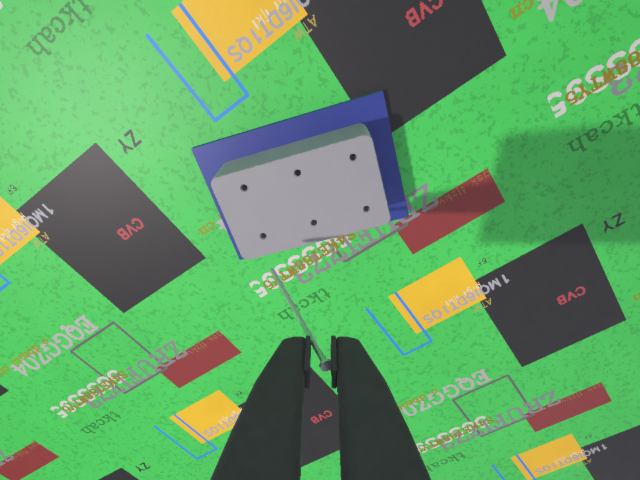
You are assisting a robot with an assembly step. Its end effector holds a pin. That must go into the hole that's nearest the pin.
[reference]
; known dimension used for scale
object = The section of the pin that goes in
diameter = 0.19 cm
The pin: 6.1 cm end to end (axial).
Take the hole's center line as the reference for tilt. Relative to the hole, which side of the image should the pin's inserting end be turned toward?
Right
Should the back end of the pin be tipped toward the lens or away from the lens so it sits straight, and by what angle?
Away from the lens, 6.5°
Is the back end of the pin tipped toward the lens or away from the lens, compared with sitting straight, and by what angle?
Toward the lens, 6.5°
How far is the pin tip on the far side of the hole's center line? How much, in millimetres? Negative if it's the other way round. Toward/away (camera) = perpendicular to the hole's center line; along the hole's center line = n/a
2.9
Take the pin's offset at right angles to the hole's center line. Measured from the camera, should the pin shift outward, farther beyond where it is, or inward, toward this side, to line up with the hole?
Inward
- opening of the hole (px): (263, 236)
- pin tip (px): (270, 267)
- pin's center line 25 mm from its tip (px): (289, 299)
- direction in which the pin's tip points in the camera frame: [-0.37, -0.42, 0.83]
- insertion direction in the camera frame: [0.00, -0.46, 0.89]
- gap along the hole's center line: 20.6 mm
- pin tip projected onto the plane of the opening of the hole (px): (275, 245)
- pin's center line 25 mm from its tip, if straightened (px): (263, 303)
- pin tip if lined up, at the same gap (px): (257, 258)
